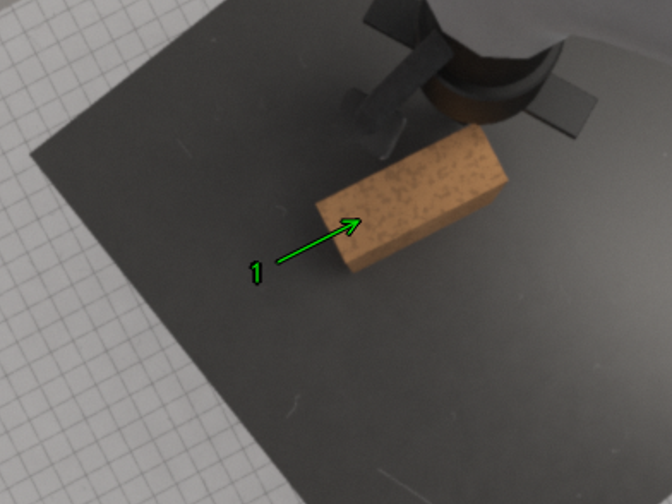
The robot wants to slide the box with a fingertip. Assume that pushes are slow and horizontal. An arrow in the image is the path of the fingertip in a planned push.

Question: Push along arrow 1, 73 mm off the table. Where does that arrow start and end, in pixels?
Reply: From (278, 262) to (357, 221)

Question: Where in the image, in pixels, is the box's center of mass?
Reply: (410, 203)

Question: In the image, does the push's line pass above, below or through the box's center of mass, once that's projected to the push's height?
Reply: Through it

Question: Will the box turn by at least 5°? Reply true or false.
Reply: false
